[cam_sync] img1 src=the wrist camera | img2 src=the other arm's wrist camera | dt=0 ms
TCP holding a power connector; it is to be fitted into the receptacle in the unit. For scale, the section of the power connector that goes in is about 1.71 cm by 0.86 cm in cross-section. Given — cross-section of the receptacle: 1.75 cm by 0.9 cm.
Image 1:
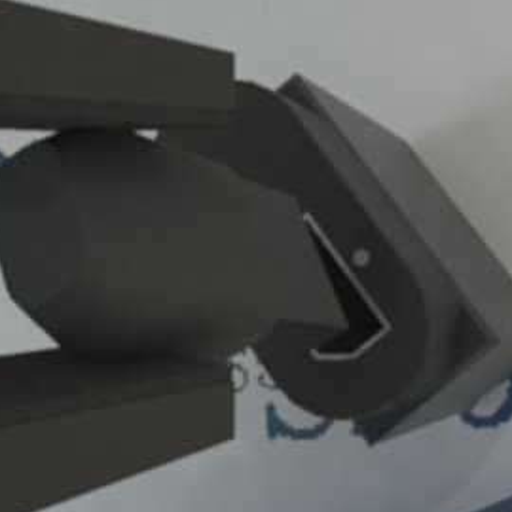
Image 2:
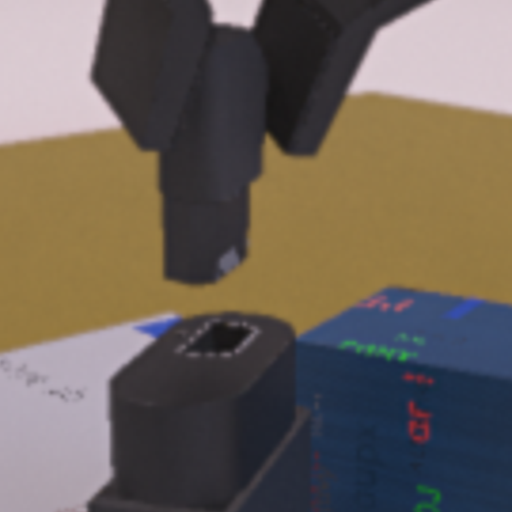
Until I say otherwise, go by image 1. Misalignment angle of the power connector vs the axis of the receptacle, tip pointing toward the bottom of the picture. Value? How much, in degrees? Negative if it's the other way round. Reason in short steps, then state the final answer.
Tip at (292, 279)
30 mm back along its center line: (111, 240)
If it were straight, that would be at (155, 265)
The difference has a component of 20.9 px toward the top of the picture
At about 11.66 px/mm, that's 20.9 / 11.66 = 1.8 mm
Its rear end leans asin(1.8 / 30) = 3° that way, so its tip points toward the bottom of the picture
=> 3
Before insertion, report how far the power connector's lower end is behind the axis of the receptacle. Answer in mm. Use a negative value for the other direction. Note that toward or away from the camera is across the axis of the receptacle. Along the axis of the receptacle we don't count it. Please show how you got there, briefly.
Image 1: tip at (292, 279), receptacle at (318, 294)
Image 2: tip at (209, 266), receptacle at (221, 339)
Let g be the gap along the axis, d the offset away from image 1's camera, and s the offset downward in image 1
s ≈ -1.4 mm
In image 1 it looks 3.1 mm out along the axis: 0.36 g + 0.93 d + 0.01 s = 3.1
In image 2 it looks 12.3 mm out along the axis: 0.95 g - 0.27 d + 0.15 s = 12.3
Solving: g = 12.7 mm, d = -1.6 mm
=> -1.6
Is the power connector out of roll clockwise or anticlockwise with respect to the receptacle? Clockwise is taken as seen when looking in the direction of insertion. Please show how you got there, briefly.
Across its tip, its midline runs from (266, 216) to (319, 347)
Matched to the receptacle, that would run from (256, 223) to (329, 339)
So it's rolled about 10° clockwise
=> clockwise
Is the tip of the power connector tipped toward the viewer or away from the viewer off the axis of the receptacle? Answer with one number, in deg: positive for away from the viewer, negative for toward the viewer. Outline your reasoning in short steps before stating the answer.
Tip at (292, 279)
30 mm back along its center line: (111, 240)
If it were straight, that would be at (155, 265)
The difference has a component of 49.9 px away from the viewer
At about 10.35 px/mm, that's 49.9 / 10.35 = 4.8 mm
Its rear end leans asin(4.8 / 30) = 9° that way, so its tip points toward the viewer
=> -9
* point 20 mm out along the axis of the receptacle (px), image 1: (250, 288)
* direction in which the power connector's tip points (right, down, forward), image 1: [0.38, 0.21, 0.90]
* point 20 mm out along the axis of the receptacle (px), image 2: (221, 224)
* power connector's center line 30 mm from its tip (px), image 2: (212, 92)
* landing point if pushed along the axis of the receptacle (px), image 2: (210, 337)
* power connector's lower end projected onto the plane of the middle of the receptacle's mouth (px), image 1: (331, 284)
